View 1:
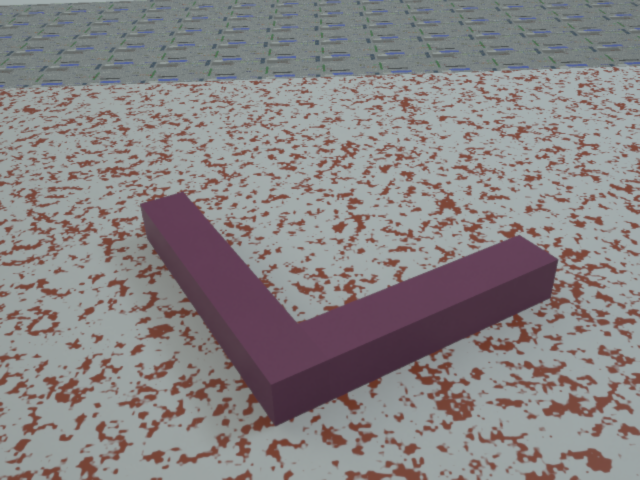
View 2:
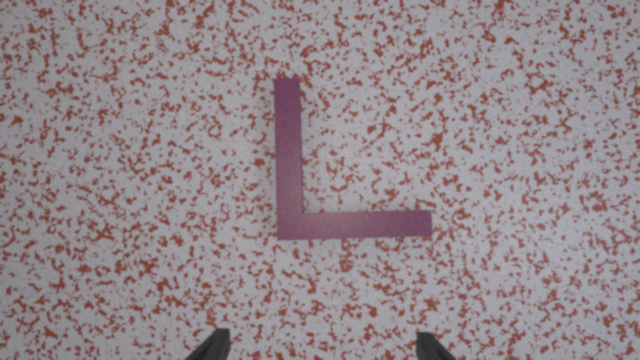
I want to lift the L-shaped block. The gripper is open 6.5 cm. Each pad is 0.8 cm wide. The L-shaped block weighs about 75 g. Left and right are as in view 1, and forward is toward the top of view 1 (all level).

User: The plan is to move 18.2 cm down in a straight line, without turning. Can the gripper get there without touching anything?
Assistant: No.
